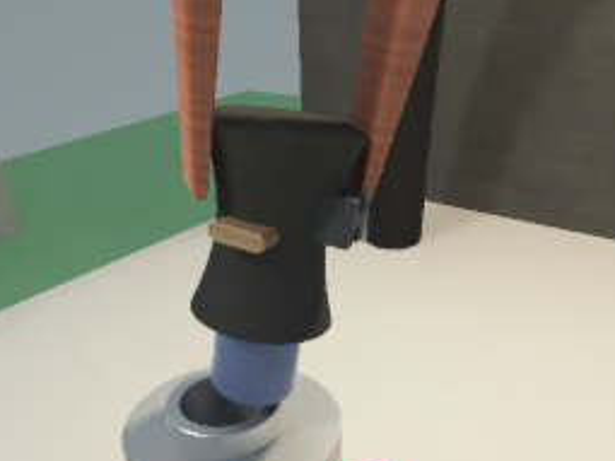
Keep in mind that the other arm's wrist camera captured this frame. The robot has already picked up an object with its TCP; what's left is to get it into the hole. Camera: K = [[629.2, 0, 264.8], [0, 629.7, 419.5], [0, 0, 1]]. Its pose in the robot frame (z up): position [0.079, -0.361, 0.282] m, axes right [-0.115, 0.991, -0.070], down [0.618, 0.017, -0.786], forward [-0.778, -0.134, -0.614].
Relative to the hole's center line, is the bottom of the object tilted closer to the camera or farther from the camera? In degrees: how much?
Closer, 2°
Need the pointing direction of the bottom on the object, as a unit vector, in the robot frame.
[0.08, -0.18, -0.98]
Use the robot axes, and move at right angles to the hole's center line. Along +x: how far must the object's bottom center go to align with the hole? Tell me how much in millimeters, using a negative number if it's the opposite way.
2.9
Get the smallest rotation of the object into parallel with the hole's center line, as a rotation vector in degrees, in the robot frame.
[10, 4, 0]
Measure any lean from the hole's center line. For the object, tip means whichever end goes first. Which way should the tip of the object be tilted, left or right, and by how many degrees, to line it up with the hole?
Right, 11 degrees
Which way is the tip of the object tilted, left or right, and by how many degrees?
Left, 11 degrees
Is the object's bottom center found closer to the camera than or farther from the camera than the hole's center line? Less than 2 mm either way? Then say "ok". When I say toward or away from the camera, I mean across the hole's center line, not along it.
ok
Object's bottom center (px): [252, 384]
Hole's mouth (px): [223, 399]
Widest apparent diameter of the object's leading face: 78 px
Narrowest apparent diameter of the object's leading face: 41 px
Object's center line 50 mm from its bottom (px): [270, 238]
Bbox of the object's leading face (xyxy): [213, 364, 291, 406]
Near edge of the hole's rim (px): [225, 426]
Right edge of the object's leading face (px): [290, 385]
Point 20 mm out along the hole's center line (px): [216, 348]
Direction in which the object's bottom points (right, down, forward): [-0.12, 0.82, 0.57]
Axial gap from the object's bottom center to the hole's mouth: 4.4 mm
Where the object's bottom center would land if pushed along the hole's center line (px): [253, 394]
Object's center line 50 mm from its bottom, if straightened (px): [238, 240]
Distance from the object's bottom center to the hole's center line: 10.4 mm
